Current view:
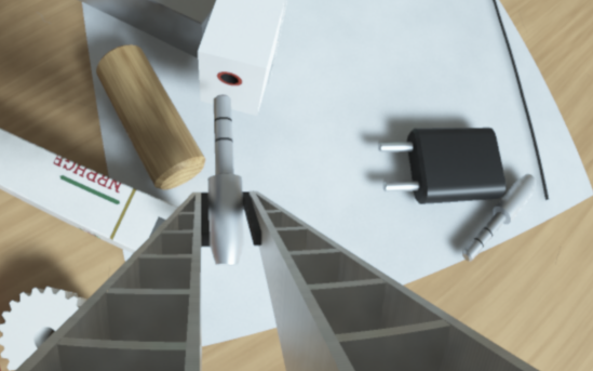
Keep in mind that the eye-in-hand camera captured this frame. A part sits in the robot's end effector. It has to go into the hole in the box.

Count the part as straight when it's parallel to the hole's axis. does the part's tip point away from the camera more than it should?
yes
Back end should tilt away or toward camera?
away
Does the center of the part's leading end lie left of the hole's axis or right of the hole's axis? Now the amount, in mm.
left, 0.6 mm
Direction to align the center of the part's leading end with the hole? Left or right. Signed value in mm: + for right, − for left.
0.6
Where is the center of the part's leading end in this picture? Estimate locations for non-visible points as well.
(222, 97)
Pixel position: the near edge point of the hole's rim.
(231, 74)
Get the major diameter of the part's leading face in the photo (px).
12 px
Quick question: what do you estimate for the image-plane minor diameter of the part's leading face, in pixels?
6 px
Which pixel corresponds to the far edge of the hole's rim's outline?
(228, 83)
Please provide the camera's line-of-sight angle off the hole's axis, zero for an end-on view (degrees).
62°
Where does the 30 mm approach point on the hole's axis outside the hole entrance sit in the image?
(205, 154)
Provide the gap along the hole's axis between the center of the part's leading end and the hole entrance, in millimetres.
7.9 mm
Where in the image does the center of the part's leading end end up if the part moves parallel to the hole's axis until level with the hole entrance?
(227, 78)
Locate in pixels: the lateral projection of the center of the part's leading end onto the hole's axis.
(223, 97)
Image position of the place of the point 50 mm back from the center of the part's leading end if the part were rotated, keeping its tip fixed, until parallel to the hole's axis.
(178, 231)
